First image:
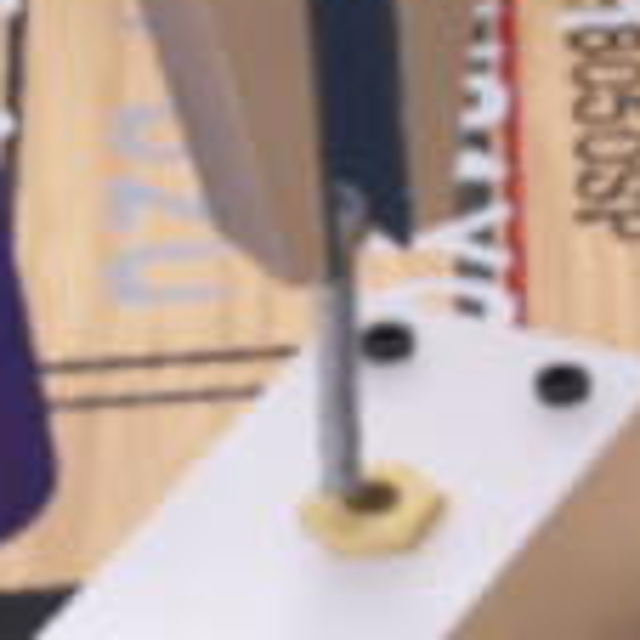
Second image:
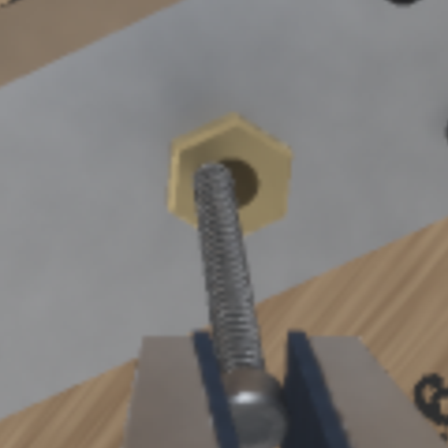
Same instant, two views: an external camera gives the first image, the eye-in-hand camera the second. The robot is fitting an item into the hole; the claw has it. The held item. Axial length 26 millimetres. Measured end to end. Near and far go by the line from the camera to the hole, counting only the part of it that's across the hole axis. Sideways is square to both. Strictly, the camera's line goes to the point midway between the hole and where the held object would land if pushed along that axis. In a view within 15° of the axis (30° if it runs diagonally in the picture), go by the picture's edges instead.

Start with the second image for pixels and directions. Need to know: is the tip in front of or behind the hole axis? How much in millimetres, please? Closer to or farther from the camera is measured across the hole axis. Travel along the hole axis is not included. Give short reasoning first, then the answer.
The second image: tip at [211, 178], hole at [230, 184]
The first image: tip at [340, 485], hole at [371, 497]
Let g be the gap along the axis, d the offset away from the second image's camera, and s the offset to the right in the second image
s ≈ -1.2 mm
In the second image it looks -0.9 mm out along the axis: 0.42 g + 0.91 d + 0.01 s = -0.9
In the first image it looks 1.0 mm out along the axis: 0.81 g - 0.36 d + 0.46 s = 1.0
Solving: g = 1.2 mm, d = -1.5 mm
=> 1.5 mm in front
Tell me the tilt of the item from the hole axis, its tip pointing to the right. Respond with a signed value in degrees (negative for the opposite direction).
6
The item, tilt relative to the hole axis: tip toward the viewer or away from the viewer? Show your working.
If it were straight, the item would be seen about 24° from end-on
It's seen about 34° from end-on
Its tail end leans 34 - 24 = 10° away from the viewer, so its tip points toward the viewer
=> Toward
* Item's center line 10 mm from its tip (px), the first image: [338, 378]
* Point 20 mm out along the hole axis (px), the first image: [344, 248]
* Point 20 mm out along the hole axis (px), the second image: [281, 315]
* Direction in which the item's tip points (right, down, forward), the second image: [0.05, -0.40, 0.91]
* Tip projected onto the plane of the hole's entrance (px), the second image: [209, 171]
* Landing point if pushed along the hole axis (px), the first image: [342, 500]
